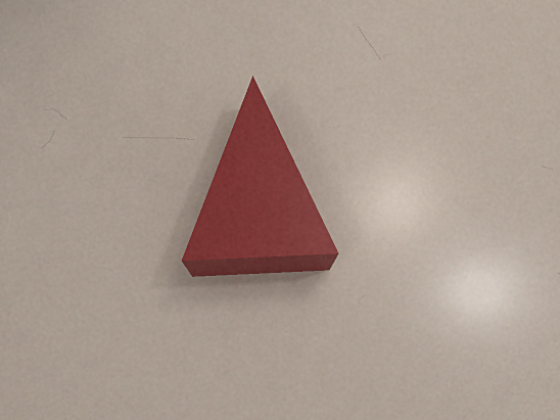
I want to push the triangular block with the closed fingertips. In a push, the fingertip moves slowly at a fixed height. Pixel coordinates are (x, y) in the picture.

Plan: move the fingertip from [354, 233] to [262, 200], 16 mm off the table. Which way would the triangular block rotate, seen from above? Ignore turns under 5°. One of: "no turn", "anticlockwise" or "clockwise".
clockwise
